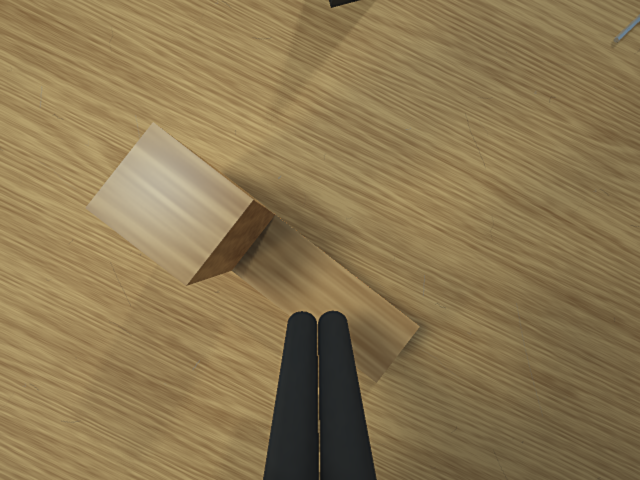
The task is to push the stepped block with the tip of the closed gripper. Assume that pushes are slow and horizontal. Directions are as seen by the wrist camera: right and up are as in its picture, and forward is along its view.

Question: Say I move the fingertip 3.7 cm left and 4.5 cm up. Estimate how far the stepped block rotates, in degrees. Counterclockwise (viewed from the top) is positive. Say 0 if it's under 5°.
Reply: 0

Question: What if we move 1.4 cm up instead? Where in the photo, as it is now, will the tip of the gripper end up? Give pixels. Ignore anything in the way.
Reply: [317, 296]

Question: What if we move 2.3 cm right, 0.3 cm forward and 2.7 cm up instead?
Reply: [370, 265]

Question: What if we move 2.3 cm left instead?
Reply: [263, 330]

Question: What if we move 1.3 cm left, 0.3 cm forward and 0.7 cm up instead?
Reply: [286, 313]

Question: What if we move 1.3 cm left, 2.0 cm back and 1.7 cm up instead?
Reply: [282, 298]

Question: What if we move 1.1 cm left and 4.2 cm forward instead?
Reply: [298, 308]

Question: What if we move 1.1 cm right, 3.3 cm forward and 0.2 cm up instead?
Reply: [339, 308]

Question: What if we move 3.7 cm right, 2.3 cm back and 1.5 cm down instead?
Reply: [422, 390]
